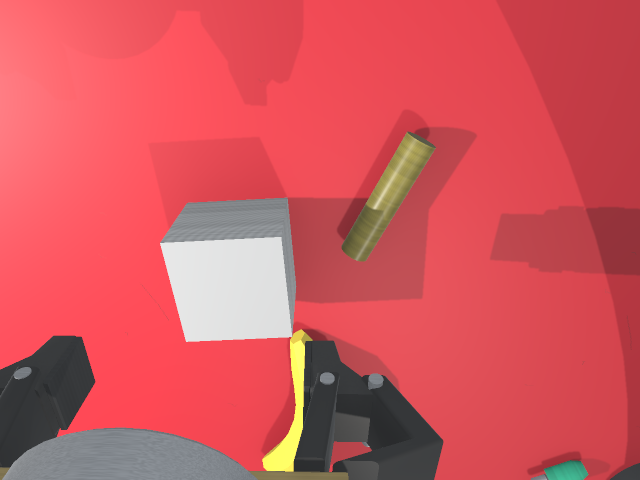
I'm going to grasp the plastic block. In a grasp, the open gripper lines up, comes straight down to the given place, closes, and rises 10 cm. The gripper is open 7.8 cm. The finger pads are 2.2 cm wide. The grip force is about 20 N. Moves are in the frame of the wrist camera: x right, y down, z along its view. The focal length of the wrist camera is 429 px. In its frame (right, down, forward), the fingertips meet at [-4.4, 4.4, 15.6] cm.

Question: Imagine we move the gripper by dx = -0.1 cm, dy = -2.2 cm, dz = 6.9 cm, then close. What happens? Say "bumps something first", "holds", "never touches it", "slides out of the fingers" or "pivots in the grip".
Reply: holds
